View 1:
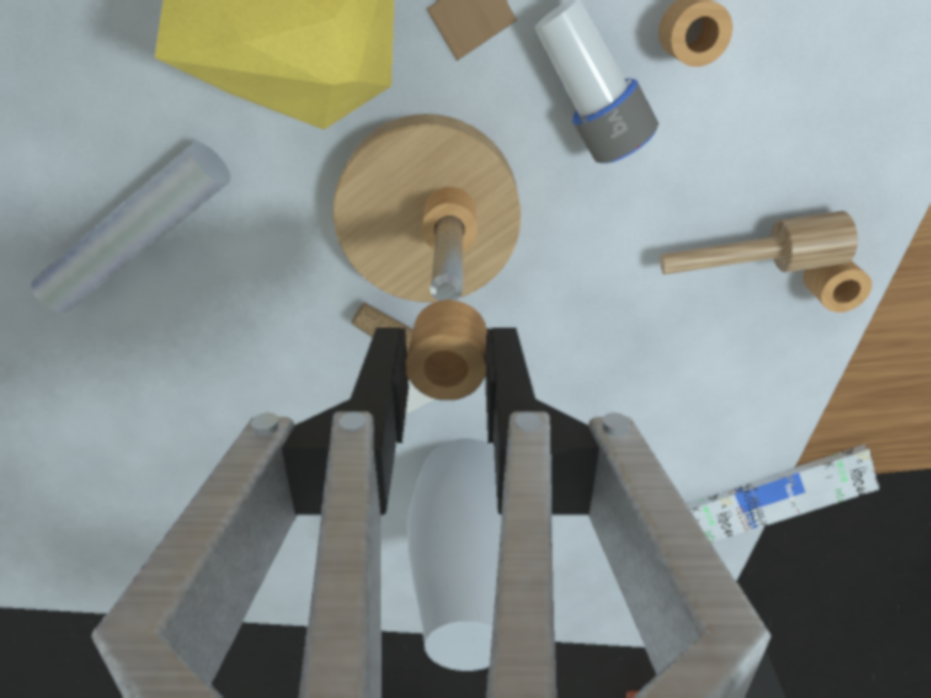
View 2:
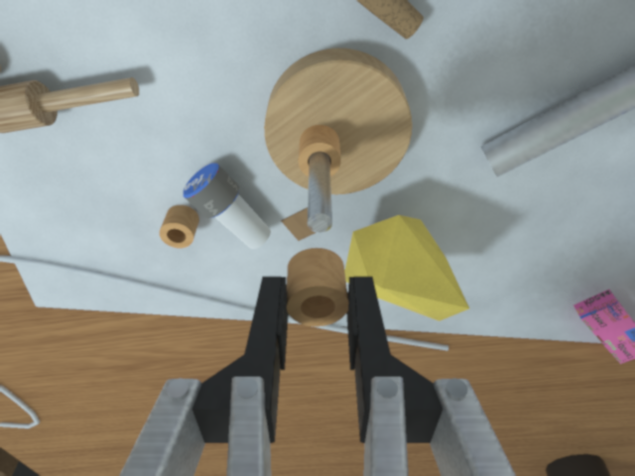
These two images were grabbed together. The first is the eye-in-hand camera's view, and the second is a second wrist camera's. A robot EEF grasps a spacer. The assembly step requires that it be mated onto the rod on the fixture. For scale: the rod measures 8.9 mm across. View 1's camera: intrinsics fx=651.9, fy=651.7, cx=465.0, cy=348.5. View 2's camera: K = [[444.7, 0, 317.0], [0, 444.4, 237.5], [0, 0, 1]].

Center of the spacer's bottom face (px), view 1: (450, 331)
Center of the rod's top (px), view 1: (446, 291)
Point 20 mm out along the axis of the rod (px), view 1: (444, 330)
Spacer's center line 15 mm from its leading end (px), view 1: (445, 366)
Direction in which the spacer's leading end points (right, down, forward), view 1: [0.05, -0.55, 0.83]
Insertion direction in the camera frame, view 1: [0.00, -0.55, 0.84]
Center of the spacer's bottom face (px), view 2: (315, 268)
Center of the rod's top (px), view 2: (319, 226)
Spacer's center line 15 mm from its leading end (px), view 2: (317, 304)
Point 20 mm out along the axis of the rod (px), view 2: (320, 267)
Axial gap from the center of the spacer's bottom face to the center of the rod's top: 20.4 mm
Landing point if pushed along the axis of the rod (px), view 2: (315, 226)
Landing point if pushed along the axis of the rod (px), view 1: (451, 291)
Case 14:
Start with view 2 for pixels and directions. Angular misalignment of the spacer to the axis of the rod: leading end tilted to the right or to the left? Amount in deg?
Left, 3 deg
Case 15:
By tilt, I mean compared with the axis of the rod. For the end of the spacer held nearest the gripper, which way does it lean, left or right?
right
